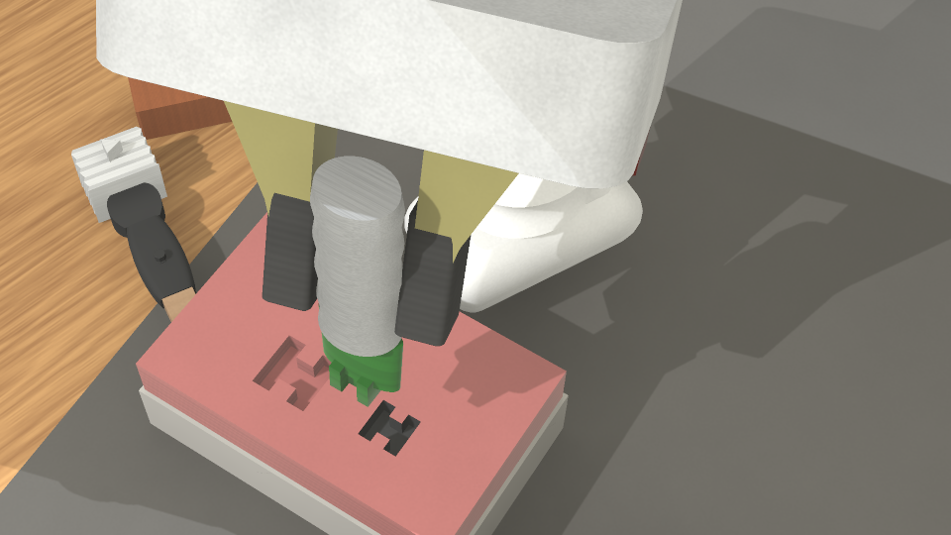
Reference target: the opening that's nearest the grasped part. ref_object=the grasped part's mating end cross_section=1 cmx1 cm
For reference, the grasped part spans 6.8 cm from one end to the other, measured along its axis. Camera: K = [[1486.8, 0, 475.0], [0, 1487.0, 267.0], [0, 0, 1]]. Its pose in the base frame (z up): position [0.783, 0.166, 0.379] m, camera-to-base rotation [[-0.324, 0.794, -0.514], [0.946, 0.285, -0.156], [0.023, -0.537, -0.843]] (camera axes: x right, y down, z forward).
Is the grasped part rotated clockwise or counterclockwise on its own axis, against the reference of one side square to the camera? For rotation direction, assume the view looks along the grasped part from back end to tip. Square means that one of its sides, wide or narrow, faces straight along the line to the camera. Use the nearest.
clockwise
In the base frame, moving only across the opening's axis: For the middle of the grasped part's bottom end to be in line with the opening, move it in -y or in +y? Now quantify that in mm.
+y, 4.4 mm
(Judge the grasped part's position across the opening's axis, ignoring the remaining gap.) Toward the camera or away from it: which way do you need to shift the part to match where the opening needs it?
Away
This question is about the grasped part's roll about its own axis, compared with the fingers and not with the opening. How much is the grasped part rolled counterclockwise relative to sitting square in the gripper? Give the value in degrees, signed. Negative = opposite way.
-16
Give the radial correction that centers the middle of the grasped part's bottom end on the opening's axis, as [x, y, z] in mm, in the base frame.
[-3.4, 4.4, 0.0]
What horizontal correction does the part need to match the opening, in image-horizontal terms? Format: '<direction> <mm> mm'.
right 5.4 mm
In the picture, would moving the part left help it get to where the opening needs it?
No
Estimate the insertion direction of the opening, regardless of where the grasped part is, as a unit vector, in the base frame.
[0.00, 0.00, -1.00]
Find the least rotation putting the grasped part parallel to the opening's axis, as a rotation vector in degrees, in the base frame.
[0, 4, 0]
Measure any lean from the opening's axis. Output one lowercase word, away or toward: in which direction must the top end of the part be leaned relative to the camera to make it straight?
toward
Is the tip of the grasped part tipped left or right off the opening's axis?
left
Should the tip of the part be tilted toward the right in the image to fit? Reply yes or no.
yes
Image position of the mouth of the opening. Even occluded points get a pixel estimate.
[389, 427]
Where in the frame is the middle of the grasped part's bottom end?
[362, 380]
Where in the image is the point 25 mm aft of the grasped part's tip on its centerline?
[360, 317]
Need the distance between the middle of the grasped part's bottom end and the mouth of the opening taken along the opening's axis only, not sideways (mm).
26.5 mm
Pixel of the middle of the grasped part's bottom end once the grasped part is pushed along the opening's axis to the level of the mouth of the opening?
[366, 434]
